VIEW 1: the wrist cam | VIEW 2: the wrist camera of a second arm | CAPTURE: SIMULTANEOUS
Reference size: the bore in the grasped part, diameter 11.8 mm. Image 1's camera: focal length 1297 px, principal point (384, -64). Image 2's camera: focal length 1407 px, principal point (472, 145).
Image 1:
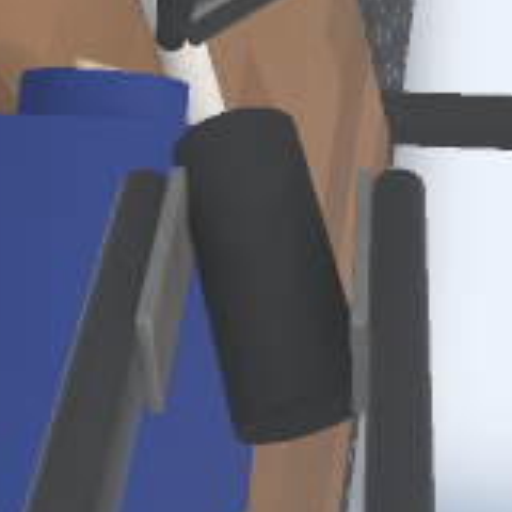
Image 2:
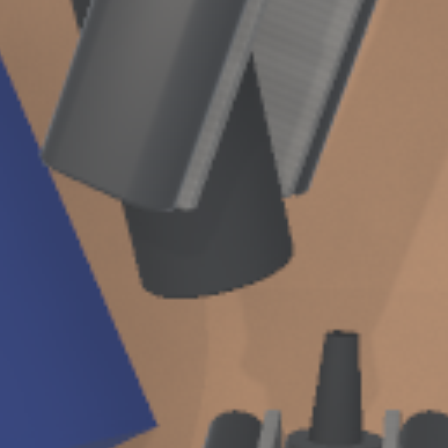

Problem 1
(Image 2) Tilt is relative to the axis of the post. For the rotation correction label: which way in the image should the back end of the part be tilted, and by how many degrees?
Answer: Right, 15°
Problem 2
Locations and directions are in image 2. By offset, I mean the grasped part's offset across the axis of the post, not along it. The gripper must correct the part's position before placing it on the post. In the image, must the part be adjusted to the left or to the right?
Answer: To the right
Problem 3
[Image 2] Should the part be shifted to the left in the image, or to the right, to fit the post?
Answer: It should be shifted to the right.
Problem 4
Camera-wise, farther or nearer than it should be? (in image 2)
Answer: Nearer
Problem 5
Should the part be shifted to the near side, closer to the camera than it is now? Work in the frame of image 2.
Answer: No
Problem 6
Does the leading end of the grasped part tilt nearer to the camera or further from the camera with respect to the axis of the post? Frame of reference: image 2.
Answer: Further
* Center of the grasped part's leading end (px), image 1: (234, 139)
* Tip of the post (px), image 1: (170, 41)
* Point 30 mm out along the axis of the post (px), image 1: (132, 283)
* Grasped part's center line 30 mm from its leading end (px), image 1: (300, 395)
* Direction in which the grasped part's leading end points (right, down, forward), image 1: [-0.29, -0.78, 0.56]
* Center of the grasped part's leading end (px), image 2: (219, 268)
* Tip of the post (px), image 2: (342, 333)
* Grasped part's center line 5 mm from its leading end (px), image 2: (207, 219)
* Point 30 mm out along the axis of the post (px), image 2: (360, 24)
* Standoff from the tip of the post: 6 mm
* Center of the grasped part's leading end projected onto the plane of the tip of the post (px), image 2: (215, 332)
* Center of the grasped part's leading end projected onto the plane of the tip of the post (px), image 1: (238, 97)
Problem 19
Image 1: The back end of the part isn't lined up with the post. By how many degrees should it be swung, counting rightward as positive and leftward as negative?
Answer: -18°
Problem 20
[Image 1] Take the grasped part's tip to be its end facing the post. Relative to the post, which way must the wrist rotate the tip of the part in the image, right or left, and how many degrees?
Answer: Right, 18 degrees
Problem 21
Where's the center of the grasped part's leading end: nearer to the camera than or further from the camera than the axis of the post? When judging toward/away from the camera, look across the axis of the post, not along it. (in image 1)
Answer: Further
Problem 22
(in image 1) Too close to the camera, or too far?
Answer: Too far.
